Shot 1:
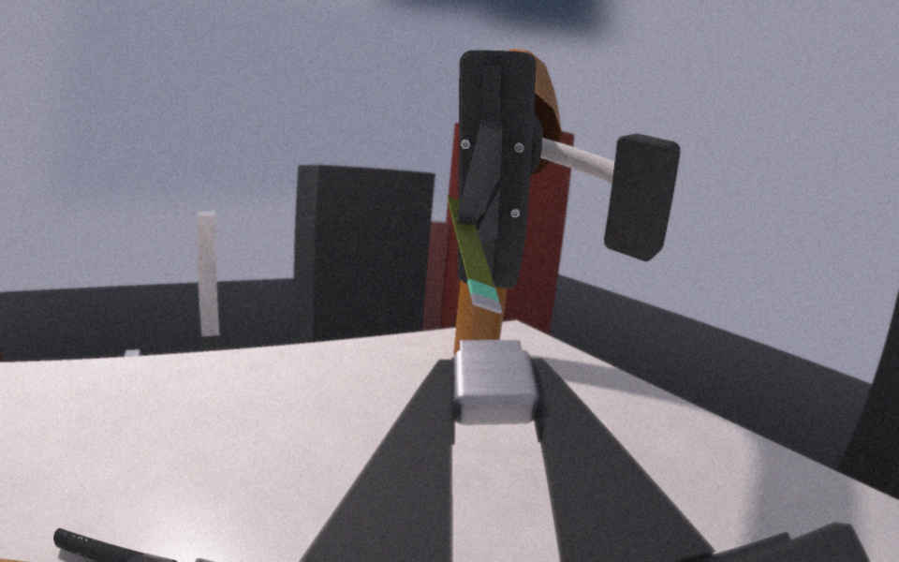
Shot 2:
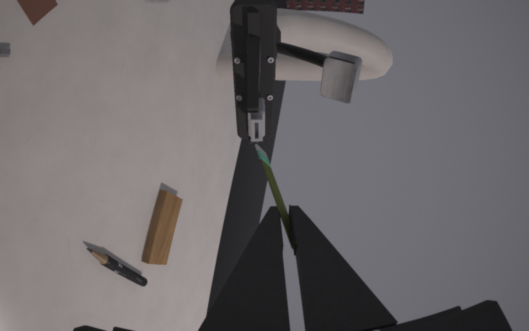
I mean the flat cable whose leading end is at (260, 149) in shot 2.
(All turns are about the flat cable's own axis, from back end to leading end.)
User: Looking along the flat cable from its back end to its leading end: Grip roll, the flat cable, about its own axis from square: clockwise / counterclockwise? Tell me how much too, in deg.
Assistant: 30 degrees counterclockwise
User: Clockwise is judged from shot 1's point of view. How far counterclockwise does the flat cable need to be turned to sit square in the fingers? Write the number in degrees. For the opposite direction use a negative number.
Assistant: +30
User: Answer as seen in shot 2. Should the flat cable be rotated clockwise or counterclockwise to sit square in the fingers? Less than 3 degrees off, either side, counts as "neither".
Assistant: clockwise
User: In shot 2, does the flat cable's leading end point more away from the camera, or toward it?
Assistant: away
